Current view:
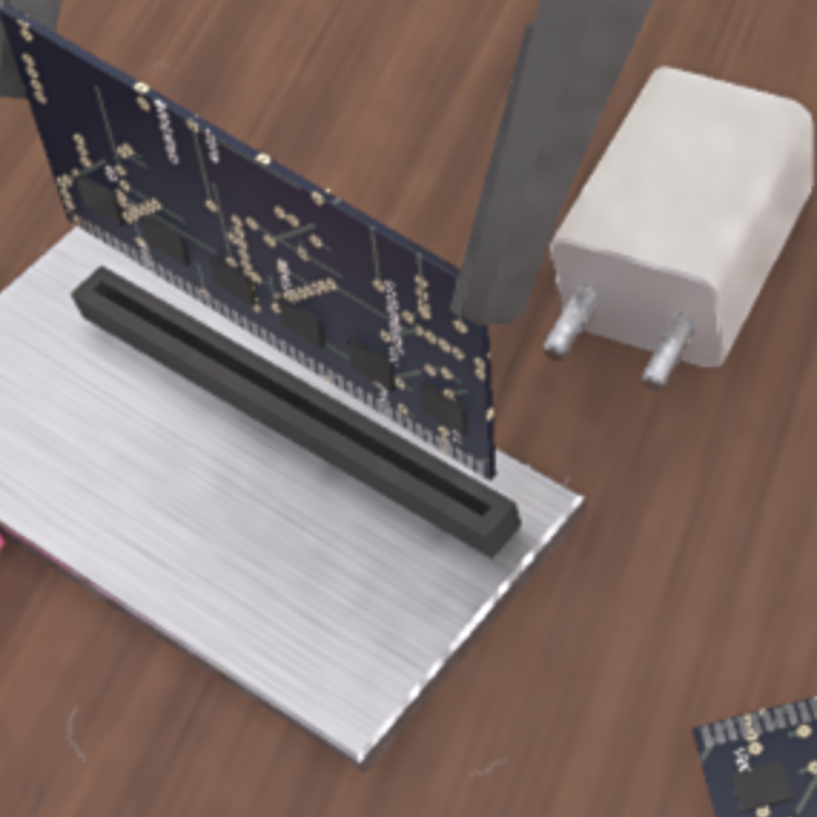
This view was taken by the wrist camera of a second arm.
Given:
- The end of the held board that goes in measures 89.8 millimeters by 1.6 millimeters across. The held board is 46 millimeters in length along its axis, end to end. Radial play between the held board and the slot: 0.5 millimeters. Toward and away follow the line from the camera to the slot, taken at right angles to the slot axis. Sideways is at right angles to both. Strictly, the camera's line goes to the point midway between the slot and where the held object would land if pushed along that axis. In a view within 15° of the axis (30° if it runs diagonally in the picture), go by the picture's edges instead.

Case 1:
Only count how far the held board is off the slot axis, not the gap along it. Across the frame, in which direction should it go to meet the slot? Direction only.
left

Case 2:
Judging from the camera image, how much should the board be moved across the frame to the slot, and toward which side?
1.8 mm toward the left

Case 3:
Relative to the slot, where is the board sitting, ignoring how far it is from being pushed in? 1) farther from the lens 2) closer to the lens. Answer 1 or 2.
2

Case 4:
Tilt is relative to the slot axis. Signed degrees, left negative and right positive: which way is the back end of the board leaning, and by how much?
+7°

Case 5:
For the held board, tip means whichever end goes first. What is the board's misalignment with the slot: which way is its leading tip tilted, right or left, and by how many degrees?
Left, 7 degrees
